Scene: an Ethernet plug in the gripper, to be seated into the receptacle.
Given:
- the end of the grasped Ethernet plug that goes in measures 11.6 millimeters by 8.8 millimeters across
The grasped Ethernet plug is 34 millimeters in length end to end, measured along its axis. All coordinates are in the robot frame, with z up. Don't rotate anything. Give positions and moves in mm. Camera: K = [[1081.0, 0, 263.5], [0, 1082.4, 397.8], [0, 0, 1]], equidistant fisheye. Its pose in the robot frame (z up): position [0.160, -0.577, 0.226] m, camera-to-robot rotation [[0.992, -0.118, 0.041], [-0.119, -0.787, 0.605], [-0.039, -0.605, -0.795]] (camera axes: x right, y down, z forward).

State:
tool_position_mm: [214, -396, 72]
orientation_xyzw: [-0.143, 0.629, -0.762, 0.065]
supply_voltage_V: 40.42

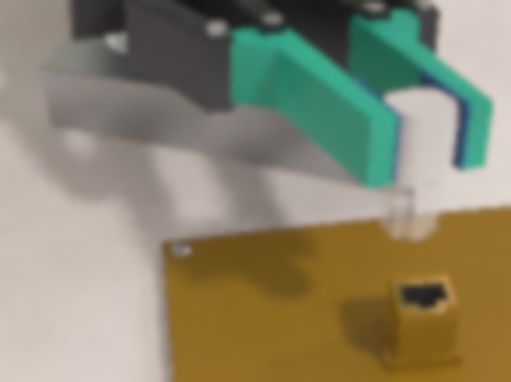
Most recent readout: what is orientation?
[-0.143, 0.629, -0.762, 0.065]
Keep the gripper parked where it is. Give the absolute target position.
[214, -396, 72]
